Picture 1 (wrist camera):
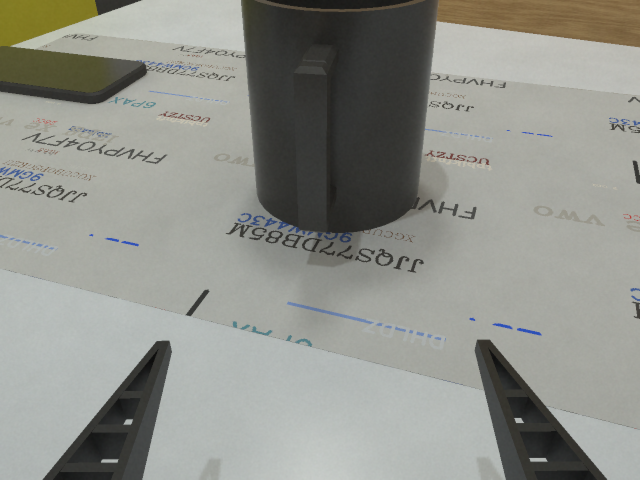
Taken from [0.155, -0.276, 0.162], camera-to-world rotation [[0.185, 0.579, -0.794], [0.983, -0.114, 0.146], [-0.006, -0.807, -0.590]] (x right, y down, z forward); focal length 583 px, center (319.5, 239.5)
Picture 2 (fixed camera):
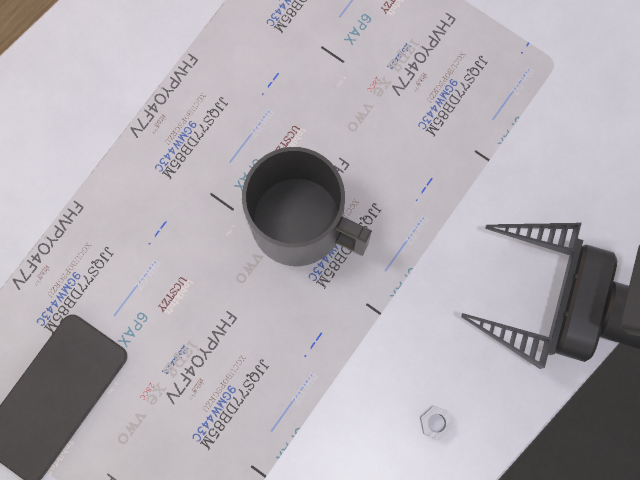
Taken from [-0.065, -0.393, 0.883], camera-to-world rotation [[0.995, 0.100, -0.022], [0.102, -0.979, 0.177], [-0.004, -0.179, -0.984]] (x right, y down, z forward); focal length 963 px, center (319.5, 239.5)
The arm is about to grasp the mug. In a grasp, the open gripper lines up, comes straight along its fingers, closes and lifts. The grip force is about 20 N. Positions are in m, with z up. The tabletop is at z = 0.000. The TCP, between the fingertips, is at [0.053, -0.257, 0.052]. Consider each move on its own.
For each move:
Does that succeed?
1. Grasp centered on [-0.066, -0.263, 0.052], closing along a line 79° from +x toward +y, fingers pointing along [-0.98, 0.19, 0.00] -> Yes
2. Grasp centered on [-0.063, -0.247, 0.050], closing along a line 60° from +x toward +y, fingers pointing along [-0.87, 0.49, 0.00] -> Yes
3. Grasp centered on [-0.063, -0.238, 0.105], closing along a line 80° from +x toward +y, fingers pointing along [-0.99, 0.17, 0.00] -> No
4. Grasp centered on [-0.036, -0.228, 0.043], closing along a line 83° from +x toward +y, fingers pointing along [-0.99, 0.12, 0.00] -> No
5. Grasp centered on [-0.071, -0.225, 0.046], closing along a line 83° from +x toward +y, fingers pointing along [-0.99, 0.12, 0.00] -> Yes
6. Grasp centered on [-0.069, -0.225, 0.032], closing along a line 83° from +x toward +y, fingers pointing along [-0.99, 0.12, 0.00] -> Yes
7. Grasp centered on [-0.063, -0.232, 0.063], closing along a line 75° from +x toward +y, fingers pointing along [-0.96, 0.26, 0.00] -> Yes
